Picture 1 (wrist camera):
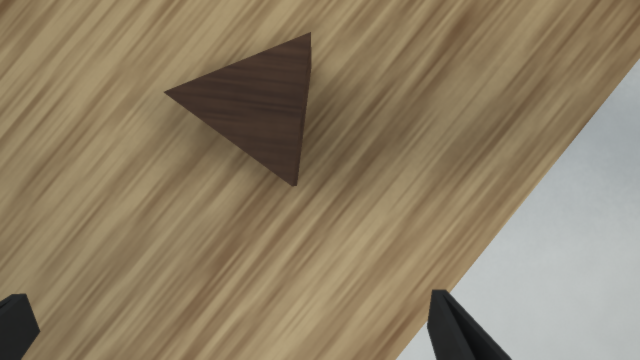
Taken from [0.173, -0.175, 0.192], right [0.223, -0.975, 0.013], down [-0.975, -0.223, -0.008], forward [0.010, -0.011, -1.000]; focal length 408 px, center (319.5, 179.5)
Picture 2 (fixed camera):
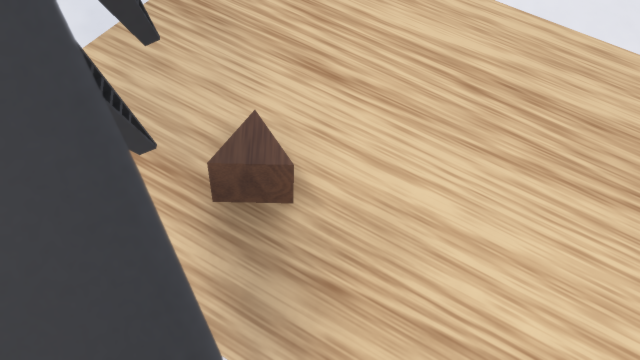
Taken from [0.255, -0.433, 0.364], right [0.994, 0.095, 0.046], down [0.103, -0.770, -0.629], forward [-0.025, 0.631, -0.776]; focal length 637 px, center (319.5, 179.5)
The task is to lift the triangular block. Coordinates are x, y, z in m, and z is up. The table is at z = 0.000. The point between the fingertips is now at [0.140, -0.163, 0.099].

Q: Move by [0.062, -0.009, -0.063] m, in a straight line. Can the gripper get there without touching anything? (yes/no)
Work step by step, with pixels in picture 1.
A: Path of the gripper's tip: [232, 310] to [324, 106]
Height above the table: 0.099 m to 0.036 m
After 0.081 m, a finger hits the triangular block at [197, 115].
Answer: no

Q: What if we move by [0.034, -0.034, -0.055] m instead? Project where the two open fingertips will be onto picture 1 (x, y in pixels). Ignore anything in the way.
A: [252, 195] and [498, 193]

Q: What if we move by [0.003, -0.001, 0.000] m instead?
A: [38, 299] and [435, 295]

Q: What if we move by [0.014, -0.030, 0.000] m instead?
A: [175, 279] and [567, 275]
